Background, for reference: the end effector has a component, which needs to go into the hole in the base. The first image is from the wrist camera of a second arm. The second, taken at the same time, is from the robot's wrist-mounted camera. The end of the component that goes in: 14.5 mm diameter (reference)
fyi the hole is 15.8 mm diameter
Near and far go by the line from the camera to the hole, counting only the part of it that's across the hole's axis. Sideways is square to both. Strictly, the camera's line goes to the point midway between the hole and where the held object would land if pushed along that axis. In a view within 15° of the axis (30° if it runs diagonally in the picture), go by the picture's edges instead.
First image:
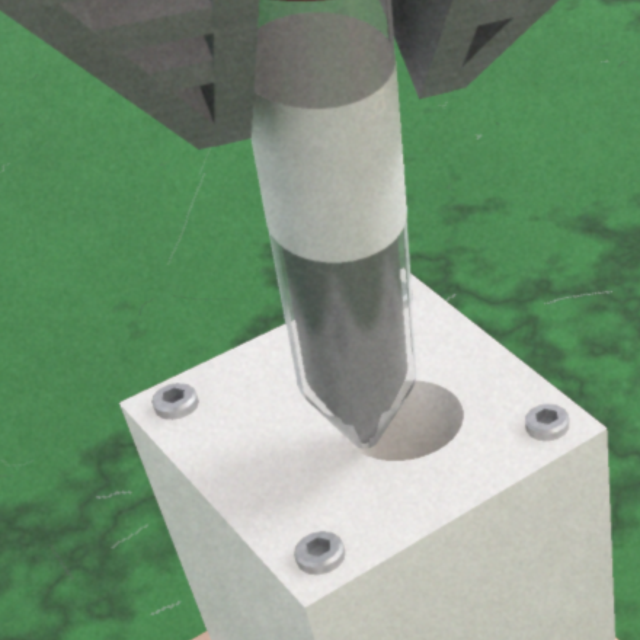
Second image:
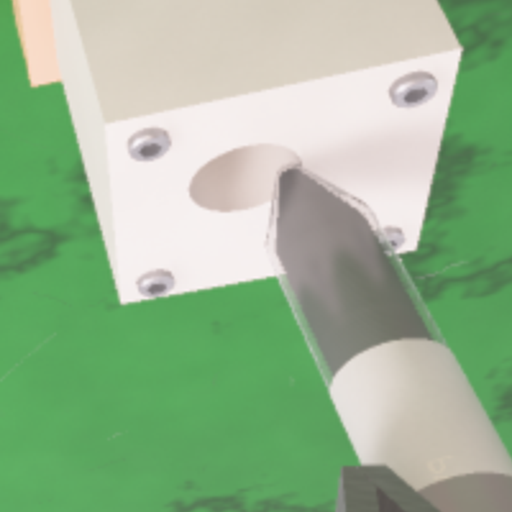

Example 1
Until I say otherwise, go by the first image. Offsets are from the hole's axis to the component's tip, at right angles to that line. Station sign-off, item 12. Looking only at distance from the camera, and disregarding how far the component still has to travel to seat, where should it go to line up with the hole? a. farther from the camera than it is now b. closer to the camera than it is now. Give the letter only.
a

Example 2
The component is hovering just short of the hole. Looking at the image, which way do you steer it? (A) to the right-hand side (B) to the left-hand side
A

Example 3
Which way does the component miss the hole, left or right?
left

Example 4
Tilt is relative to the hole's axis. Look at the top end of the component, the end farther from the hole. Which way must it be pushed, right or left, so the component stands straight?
Left

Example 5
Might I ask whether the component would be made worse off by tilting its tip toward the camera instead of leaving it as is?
No
